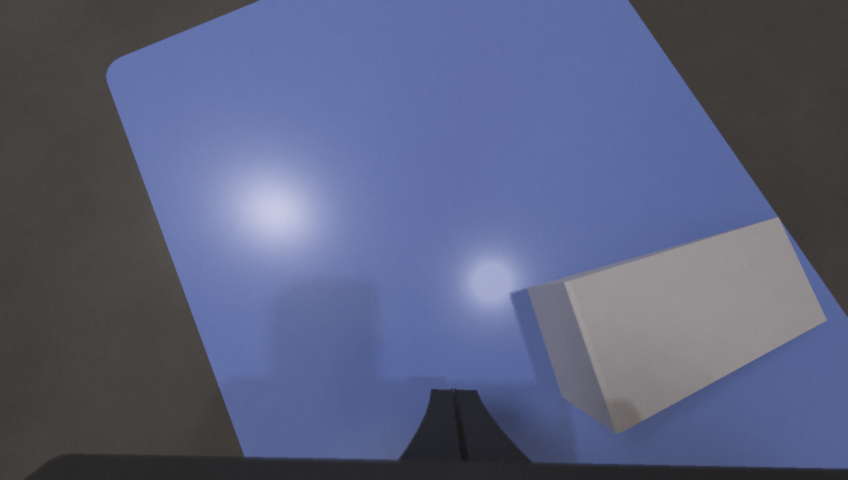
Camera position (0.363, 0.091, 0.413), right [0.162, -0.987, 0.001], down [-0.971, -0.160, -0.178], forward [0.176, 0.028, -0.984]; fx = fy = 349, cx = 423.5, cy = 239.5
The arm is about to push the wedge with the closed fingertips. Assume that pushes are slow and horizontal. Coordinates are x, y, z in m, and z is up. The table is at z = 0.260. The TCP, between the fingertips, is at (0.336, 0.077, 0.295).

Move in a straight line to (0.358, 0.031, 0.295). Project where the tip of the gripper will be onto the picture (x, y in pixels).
(602, 348)

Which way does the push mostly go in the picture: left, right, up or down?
right

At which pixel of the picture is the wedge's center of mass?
(656, 315)

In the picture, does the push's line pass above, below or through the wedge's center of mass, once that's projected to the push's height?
Through it

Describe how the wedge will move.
It slides along with almost no turn.

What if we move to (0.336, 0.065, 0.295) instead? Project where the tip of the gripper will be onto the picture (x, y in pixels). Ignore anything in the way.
(489, 401)

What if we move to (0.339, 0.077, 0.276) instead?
(450, 375)

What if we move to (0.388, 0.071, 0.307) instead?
(501, 232)
